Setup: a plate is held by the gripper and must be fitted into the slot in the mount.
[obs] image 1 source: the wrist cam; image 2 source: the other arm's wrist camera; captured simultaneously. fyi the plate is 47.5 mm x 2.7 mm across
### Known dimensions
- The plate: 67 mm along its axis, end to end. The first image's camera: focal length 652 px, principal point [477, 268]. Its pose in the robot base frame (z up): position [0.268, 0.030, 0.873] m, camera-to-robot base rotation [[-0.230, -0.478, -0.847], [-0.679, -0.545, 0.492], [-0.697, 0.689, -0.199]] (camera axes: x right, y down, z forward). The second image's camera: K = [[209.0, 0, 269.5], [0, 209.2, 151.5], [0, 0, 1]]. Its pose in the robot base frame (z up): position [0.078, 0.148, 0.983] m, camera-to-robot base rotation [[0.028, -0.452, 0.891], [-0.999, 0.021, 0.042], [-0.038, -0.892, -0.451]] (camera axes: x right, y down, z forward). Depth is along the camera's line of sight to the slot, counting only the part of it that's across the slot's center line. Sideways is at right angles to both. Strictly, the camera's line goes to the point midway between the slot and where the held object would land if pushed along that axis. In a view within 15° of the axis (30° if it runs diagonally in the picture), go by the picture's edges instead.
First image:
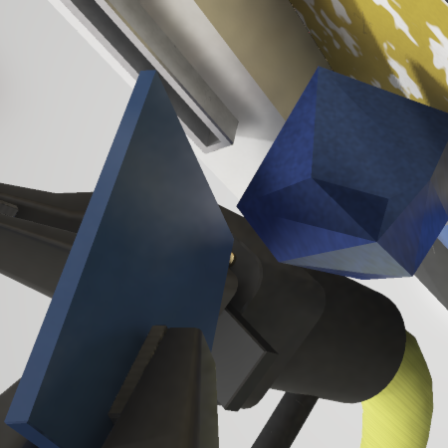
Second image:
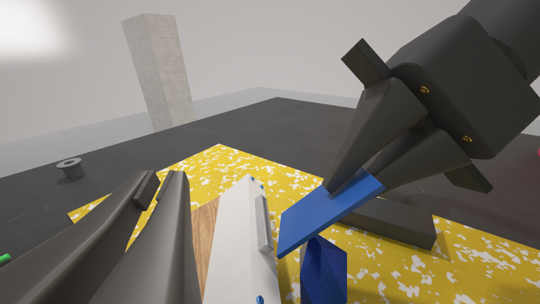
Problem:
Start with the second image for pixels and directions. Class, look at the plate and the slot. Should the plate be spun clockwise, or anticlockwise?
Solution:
anticlockwise
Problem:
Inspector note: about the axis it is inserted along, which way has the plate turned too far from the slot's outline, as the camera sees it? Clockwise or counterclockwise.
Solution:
clockwise
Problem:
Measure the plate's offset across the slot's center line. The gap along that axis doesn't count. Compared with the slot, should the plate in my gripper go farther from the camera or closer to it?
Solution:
It should go farther from the camera.
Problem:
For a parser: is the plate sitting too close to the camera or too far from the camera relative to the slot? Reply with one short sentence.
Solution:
It is too close to the camera.
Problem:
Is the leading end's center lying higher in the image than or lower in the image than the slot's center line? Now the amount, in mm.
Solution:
Lower, 13 mm
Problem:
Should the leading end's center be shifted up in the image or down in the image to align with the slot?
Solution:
Up
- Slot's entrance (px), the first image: [133, 56]
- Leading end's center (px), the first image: [194, 166]
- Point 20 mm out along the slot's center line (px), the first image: [104, 126]
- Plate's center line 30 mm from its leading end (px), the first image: [162, 283]
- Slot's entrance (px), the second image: [266, 217]
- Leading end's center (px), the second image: [280, 232]
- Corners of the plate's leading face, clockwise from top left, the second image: [281, 213], [283, 216], [279, 259], [276, 256]
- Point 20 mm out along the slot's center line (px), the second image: [287, 203]
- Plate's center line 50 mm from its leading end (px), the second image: [343, 188]
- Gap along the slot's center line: 9 mm
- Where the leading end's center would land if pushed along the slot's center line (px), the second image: [269, 240]
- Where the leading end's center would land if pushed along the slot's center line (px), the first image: [202, 135]
